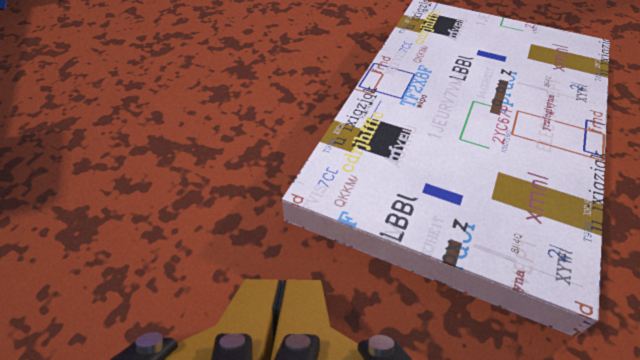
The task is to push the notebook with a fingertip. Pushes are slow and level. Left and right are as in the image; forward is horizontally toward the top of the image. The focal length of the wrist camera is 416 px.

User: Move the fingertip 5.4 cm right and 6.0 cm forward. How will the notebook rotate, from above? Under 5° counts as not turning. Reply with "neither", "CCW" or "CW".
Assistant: neither
